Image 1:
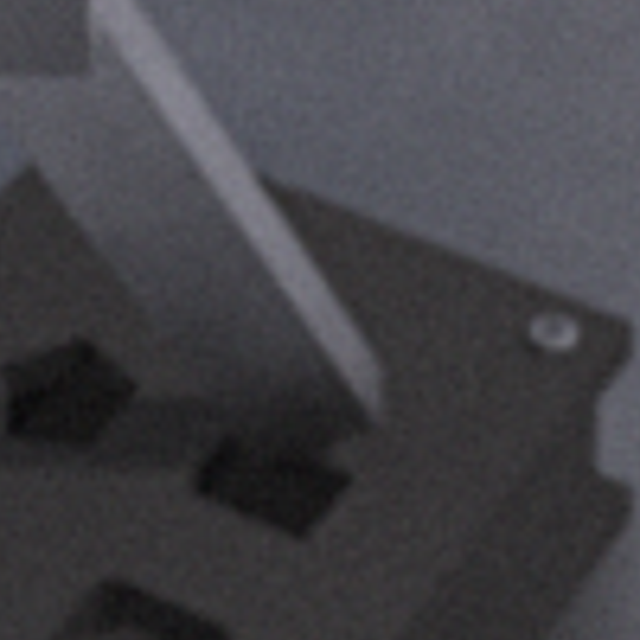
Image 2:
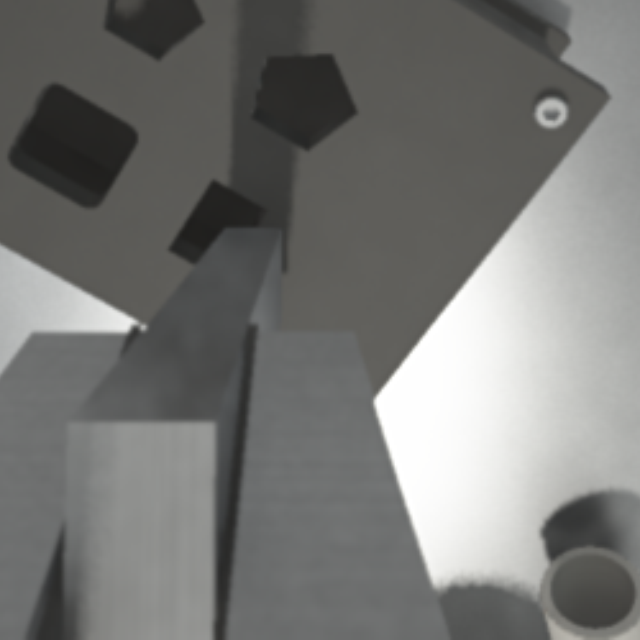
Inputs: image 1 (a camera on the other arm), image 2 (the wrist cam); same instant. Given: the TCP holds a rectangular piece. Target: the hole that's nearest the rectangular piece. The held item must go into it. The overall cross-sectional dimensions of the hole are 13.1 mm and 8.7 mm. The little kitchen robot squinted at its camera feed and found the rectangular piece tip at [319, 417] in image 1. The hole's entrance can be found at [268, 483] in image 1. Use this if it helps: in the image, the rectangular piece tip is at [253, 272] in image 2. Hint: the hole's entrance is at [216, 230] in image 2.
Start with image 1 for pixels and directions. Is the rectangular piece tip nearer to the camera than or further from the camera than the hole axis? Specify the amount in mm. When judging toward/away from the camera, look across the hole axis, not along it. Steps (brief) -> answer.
Image 1: tip at [319, 417], hole at [268, 483]
Image 2: tip at [253, 272], hole at [216, 230]
Let g be the gap along the axis, d the offset away from image 1's camera, and s the offset to the right in image 1
s ≈ 5.4 mm
In image 1 it looks 5.2 mm out along the axis: 0.65 g + 0.76 d - 0.01 s = 5.2
In image 2 it looks 3.7 mm out along the axis: 0.52 g - 0.38 d + 0.77 s = 3.7
Solving: g = 2.6 mm, d = 4.7 mm
Answer: 4.7 mm further
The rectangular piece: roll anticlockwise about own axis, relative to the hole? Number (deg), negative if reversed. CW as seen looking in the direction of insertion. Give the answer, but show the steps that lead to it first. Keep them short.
Across its tip, its midline runs from [260, 437] to [380, 397]
Matched to the hole, that would run from [270, 409] to [370, 425]
So it's rolled about 32° anticlockwise
Answer: 32
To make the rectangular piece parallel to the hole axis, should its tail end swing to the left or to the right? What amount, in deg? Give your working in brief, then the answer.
Tip at [319, 417]
30 mm back along its center line: [160, 190]
If it were straight, that would be at [290, 179]
The difference has a component of 130.7 px to the left
At about 12.07 px/mm, that's 130.7 / 12.07 = 10.8 mm
Its tail end leans asin(10.8 / 30) = 21° that way, so its tip points to the right
Answer: 21 degrees right
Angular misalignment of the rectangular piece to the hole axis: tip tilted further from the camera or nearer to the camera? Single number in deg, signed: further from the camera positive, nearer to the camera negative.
-6
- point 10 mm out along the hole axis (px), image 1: [257, 409]
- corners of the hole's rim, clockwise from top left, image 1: [234, 424], [355, 477], [303, 543], [181, 489]
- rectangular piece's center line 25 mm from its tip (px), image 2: [235, 315]
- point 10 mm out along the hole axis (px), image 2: [203, 270]
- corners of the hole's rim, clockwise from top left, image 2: [212, 178], [268, 210], [220, 280], [167, 250]
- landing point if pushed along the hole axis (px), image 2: [256, 262]
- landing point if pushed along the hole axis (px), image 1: [322, 435]
